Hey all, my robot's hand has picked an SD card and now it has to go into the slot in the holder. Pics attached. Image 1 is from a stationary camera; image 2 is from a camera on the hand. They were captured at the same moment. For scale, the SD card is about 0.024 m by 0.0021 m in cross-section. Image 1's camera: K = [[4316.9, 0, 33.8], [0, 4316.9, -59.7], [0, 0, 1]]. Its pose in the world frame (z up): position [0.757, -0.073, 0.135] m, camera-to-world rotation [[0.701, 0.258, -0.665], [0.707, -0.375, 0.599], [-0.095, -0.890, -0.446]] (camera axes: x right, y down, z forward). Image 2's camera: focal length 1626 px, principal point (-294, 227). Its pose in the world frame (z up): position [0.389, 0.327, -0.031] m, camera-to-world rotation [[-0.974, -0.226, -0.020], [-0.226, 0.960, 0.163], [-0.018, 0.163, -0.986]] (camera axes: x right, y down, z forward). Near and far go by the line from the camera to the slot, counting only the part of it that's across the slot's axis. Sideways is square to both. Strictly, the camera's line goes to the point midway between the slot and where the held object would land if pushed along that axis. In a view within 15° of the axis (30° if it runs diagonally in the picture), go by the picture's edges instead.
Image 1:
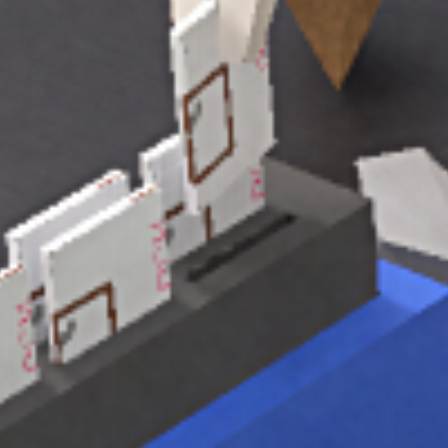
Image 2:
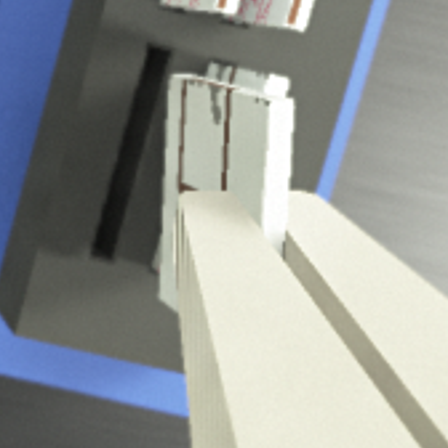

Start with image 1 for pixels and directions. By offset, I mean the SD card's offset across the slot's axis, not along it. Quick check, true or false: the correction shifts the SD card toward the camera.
True

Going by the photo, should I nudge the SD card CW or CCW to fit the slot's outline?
Nudge it 13.1° CW.

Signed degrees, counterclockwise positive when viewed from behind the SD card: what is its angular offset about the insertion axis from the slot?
+13.1
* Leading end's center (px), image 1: (231, 178)
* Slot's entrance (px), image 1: (240, 246)
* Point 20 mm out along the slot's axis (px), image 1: (231, 135)
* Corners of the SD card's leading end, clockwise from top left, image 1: (186, 213), (263, 142), (274, 144), (198, 215)
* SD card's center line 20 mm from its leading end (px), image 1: (221, 66)
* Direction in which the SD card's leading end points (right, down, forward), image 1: [0.10, 0.89, 0.44]
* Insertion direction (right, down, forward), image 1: [0.09, 0.89, 0.45]
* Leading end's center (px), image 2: (173, 187)
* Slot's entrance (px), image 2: (131, 154)
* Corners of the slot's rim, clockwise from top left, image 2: (149, 46), (171, 51), (112, 261), (91, 256)
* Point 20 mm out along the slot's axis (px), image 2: (179, 178)
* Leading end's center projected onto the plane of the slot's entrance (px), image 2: (148, 174)
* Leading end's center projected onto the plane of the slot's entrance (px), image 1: (236, 236)

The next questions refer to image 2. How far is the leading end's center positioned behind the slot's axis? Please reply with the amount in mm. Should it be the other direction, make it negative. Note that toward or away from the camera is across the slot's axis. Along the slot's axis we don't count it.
2.8

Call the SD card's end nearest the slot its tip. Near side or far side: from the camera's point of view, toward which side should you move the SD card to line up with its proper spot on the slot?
Near side
